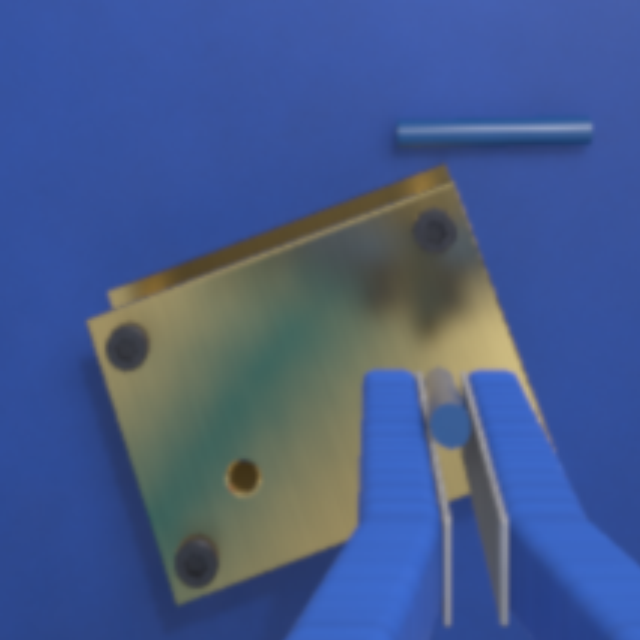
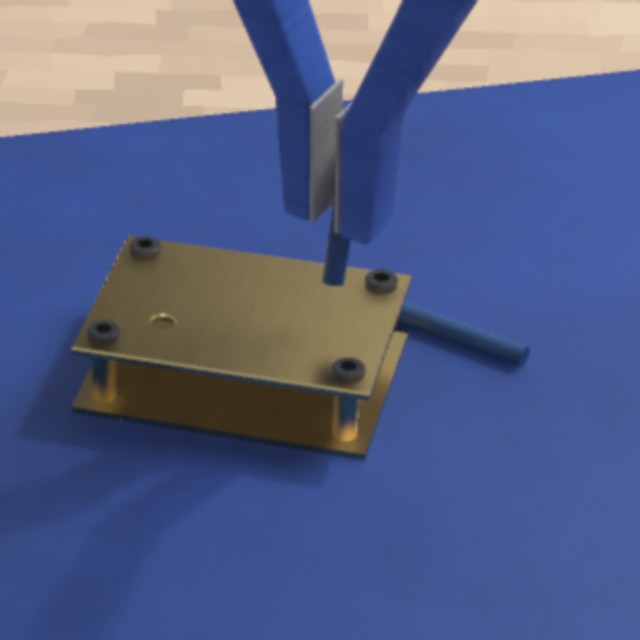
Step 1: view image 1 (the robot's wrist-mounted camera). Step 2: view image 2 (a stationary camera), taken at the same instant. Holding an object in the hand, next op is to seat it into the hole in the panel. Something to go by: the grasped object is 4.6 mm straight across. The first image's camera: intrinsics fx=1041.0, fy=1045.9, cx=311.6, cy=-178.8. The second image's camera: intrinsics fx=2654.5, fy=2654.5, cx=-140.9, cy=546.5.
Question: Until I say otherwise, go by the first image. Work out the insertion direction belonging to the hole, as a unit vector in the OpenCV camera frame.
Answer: [0.04, 0.14, 0.99]
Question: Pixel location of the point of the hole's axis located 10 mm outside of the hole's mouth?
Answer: (236, 511)
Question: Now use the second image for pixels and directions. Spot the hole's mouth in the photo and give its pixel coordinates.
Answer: (162, 321)
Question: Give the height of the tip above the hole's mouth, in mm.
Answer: 11.3 mm
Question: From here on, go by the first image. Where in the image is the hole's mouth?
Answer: (243, 478)
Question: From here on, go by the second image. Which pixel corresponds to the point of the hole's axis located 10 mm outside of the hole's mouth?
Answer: (163, 281)
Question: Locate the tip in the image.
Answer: (332, 281)
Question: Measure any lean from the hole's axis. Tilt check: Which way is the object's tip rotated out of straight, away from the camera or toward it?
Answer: The tip is rotated 12° toward the camera.
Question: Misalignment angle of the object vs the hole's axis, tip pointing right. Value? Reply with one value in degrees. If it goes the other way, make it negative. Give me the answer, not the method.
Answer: -5
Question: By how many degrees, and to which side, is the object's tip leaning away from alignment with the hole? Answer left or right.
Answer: 5 degrees, left
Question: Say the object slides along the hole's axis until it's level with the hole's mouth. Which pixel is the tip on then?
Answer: (330, 327)
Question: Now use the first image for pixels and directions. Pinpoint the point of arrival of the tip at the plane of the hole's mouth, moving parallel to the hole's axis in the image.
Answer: (433, 356)
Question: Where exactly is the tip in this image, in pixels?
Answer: (439, 385)
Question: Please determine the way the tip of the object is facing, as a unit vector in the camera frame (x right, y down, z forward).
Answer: [0.08, 0.36, 0.93]
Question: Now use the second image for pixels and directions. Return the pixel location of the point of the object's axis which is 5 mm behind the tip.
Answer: (336, 259)
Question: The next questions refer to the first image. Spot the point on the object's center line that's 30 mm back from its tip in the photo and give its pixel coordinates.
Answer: (449, 421)
